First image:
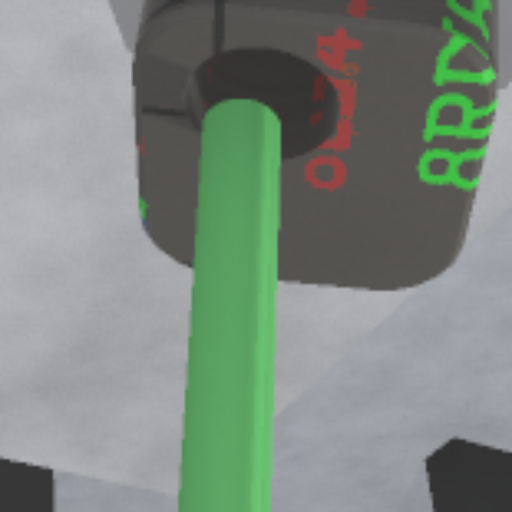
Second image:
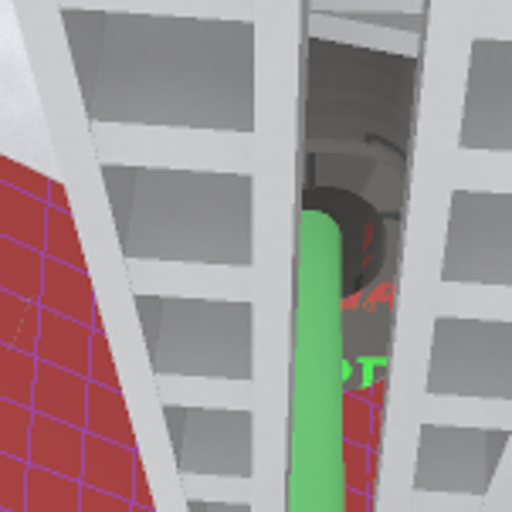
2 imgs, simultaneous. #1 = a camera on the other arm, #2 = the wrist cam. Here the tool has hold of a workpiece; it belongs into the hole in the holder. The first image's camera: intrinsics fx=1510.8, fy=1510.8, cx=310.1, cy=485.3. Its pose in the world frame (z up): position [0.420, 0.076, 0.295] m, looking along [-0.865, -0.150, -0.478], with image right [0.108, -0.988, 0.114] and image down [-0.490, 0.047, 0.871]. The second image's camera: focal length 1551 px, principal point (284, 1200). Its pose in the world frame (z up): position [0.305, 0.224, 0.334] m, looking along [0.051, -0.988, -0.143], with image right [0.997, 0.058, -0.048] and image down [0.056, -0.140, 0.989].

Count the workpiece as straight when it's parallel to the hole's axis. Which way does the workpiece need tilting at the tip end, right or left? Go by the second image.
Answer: Right
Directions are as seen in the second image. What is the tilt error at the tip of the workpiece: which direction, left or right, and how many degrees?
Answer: Left, 2°
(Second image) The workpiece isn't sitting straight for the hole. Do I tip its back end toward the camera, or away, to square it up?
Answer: Toward
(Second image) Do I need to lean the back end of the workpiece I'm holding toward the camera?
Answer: Yes.
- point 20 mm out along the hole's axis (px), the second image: (320, 375)
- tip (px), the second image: (308, 237)
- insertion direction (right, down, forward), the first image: [0.07, -0.86, 0.50]
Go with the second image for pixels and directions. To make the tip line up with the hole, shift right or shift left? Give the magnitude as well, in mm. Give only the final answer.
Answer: right, 2 mm
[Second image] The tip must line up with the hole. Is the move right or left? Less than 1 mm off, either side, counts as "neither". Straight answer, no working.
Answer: right
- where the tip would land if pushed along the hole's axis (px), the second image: (309, 231)
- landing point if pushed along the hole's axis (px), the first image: (242, 119)
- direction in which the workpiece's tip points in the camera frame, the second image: [0.00, -0.96, 0.27]
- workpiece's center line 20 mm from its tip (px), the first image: (234, 292)
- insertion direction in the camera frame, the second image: [0.04, -0.95, 0.32]
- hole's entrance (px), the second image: (325, 245)
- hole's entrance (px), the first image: (261, 106)
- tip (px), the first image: (241, 127)
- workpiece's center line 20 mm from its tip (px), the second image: (309, 377)
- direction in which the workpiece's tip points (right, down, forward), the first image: [0.01, -0.85, 0.53]
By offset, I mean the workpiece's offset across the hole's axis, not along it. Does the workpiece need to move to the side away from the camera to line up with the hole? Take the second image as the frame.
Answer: Yes
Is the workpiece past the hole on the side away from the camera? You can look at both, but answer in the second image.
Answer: No
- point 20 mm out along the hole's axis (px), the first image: (241, 274)
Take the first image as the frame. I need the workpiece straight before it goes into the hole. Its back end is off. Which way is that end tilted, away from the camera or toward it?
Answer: Toward the camera.
